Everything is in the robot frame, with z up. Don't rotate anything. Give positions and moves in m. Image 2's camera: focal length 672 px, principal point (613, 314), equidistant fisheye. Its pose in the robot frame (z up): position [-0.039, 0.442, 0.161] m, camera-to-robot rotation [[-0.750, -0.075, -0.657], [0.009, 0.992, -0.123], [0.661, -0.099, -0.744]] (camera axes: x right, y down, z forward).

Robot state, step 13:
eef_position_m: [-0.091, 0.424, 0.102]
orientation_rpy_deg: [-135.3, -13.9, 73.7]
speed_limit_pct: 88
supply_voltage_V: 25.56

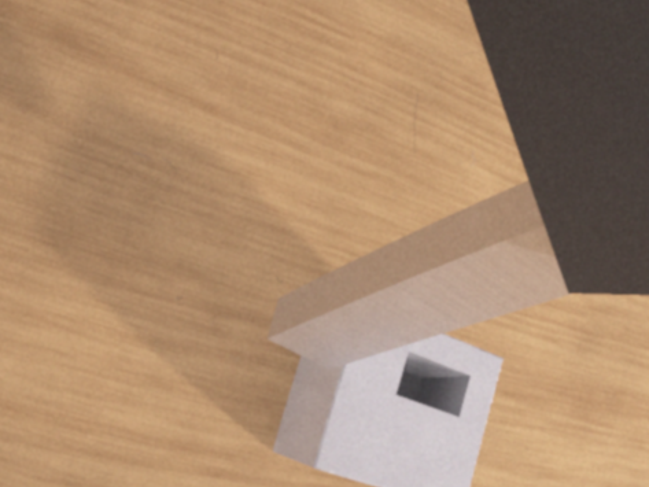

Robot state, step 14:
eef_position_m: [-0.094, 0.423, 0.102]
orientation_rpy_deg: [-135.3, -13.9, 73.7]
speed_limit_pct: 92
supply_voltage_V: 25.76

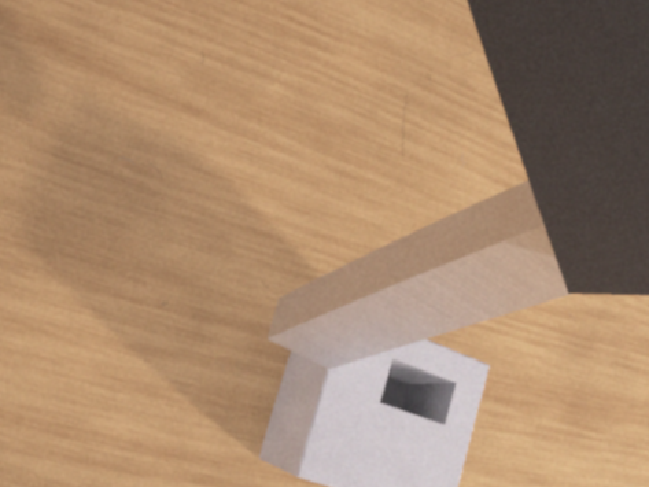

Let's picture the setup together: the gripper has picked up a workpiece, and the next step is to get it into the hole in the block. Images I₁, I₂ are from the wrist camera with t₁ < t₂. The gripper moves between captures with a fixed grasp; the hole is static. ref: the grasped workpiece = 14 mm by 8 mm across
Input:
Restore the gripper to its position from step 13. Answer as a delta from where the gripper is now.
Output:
[0.003, 0.001, 0.000]

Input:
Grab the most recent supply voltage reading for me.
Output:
25.76 V
